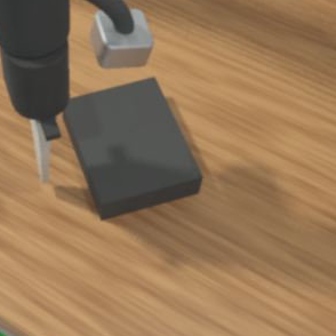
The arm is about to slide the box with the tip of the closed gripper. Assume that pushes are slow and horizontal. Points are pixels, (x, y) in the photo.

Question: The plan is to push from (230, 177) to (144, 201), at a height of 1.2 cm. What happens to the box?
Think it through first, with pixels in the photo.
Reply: In the photo, it goes mostly left.
The center of mass is at (128, 146).
The push's line passes below the center of mass.
Pushing left, below the center of mass, turns it clockwise.
Answer: It slides, and turns clockwise by about 30° (seen from above).
